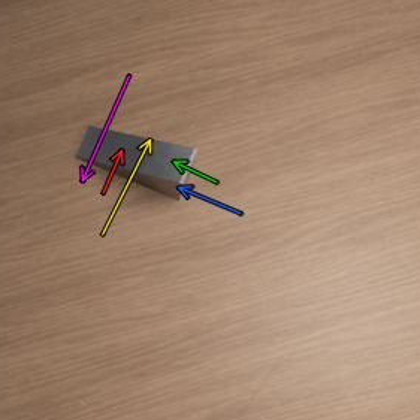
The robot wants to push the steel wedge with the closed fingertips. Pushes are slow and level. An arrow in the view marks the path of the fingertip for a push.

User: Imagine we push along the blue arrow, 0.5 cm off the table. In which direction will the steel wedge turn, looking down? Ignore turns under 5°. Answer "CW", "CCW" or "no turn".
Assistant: no turn
